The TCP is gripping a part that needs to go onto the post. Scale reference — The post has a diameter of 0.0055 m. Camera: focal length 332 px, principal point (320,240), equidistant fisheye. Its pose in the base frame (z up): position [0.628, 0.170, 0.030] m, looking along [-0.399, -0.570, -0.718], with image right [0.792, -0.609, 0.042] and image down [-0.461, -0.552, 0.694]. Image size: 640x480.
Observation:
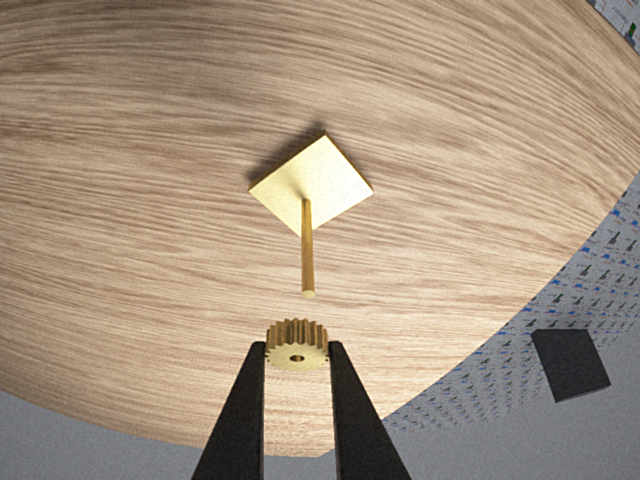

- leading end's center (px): (297,334)
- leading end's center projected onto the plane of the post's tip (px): (297,305)
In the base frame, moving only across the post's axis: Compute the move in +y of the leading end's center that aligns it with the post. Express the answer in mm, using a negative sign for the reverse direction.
2.9
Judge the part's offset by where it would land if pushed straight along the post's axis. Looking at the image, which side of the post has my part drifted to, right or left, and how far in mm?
Left, 4.7 mm
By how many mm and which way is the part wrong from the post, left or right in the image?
4.7 mm left
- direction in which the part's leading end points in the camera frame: [-0.03, -0.67, 0.74]
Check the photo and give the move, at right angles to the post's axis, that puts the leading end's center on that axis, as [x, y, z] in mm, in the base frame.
[8.4, 2.9, 0.0]
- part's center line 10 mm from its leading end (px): (297,356)
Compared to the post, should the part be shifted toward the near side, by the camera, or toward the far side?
Toward the near side, 7.6 mm.
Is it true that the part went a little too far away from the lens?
Yes
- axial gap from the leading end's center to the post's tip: 14.6 mm
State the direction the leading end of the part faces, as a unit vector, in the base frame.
[-0.01, -0.03, -1.00]
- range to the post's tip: 13.6 cm
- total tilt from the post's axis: 2 degrees
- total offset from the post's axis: 8.9 mm
